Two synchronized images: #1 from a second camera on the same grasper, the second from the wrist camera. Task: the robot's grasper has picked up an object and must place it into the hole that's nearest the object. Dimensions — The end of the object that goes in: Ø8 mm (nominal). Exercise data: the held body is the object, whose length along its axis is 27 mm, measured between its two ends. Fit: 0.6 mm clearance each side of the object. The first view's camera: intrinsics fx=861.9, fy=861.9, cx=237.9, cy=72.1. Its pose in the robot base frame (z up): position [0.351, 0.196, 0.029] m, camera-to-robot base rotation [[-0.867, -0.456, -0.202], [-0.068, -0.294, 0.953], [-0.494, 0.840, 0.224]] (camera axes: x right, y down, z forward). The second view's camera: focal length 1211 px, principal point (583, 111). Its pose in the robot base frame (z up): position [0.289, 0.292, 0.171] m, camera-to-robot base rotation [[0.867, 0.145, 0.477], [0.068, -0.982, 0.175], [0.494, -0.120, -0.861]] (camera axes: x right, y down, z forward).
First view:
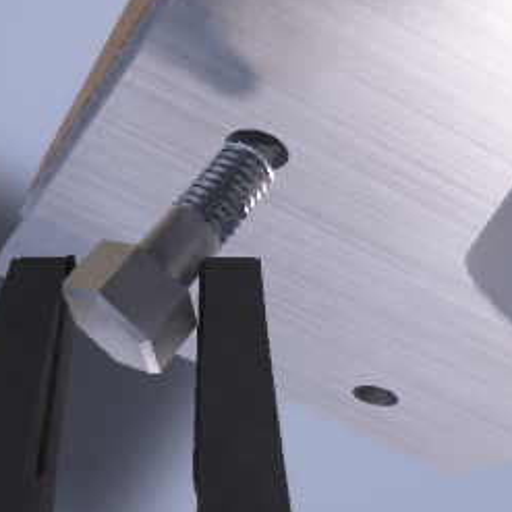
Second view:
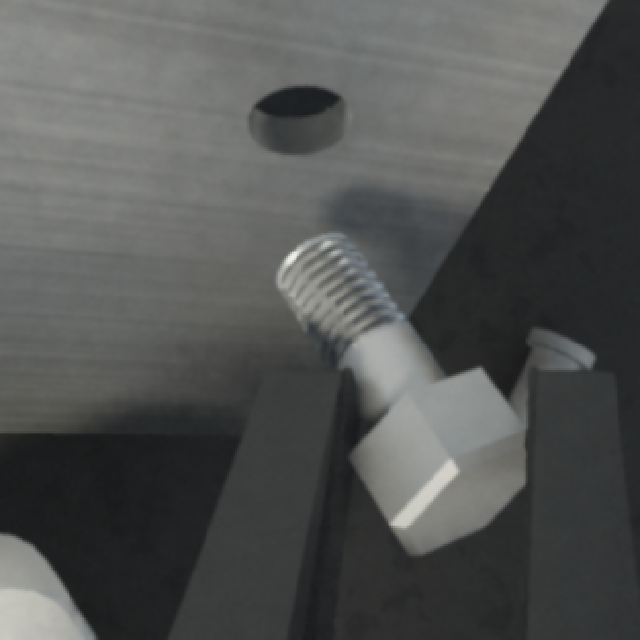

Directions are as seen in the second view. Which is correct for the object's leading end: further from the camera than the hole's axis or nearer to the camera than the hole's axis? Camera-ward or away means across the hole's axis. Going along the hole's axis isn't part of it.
Further

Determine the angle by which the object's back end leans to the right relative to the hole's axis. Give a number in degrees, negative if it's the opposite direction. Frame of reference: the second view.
+21

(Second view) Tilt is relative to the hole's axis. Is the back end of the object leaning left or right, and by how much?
Right, 21°

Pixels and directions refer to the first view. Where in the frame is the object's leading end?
(249, 163)

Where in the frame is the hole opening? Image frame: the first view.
(256, 150)

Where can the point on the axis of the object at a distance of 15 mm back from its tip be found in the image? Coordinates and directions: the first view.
(176, 250)

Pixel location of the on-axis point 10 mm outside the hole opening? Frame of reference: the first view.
(240, 209)

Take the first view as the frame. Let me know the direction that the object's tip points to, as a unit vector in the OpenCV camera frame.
[0.57, -0.61, 0.55]

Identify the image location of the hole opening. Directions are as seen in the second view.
(300, 121)

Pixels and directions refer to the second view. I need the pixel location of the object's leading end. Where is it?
(315, 263)

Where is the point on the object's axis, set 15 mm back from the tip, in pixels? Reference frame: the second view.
(395, 384)

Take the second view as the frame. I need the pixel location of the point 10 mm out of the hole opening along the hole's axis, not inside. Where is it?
(309, 207)

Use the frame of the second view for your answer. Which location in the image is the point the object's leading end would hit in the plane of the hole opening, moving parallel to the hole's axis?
(306, 187)

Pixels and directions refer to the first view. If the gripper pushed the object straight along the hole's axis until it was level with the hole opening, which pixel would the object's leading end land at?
(265, 109)

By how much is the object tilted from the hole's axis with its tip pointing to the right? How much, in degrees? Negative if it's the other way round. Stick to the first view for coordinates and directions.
+21

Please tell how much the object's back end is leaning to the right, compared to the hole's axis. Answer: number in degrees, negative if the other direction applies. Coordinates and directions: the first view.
-21
